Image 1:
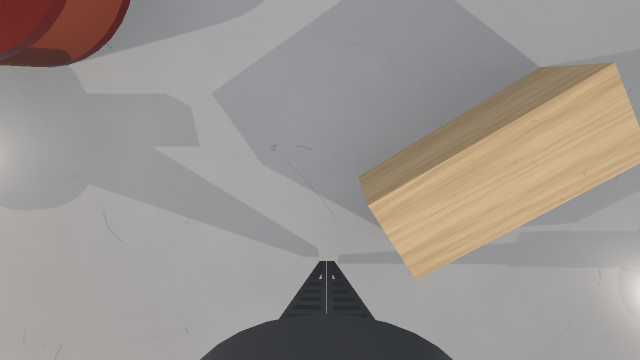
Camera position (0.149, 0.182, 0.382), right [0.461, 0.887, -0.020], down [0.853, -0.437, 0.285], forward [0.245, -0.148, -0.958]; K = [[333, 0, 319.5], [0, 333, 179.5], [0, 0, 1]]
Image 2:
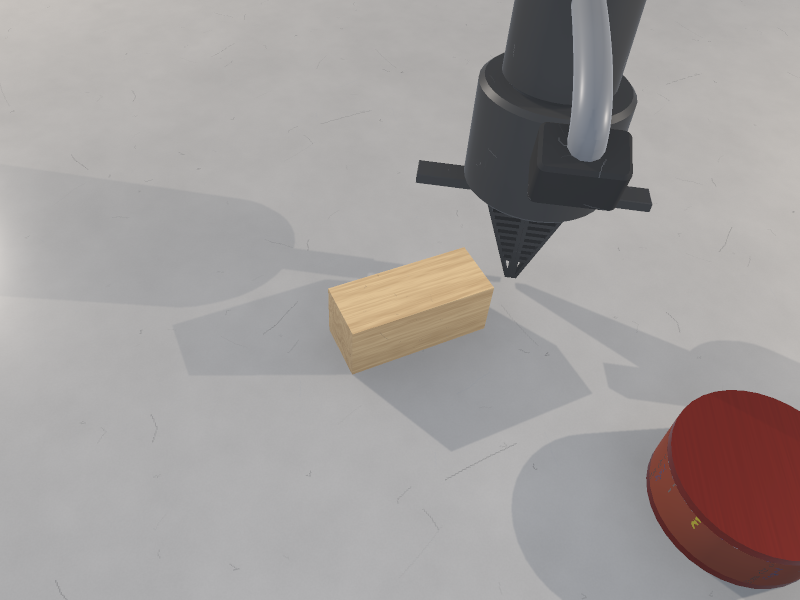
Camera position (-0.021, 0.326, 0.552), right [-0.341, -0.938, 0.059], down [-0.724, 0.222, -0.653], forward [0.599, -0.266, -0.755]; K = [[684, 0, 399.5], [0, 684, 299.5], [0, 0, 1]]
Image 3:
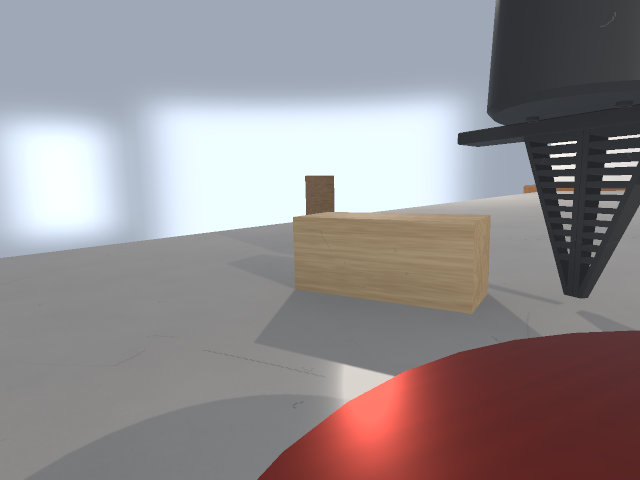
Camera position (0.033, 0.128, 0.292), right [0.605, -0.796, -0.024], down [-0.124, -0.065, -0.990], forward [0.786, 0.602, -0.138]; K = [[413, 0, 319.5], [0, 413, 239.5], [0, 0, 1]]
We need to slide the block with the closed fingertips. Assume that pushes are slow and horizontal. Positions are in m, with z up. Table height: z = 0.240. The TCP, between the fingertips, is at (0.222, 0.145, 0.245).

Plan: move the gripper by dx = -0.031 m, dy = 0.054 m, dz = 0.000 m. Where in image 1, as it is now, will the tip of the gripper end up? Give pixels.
(408, 155)

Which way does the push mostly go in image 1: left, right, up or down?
up

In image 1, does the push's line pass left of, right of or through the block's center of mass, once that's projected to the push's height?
Left of it

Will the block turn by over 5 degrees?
Yes
